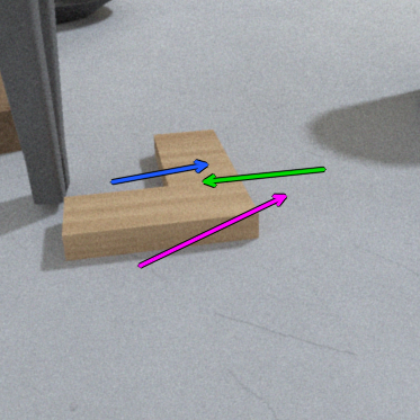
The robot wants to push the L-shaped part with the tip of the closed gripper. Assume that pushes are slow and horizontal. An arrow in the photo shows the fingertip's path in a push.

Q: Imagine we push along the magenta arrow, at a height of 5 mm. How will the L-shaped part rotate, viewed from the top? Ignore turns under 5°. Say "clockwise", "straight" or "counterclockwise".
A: counterclockwise
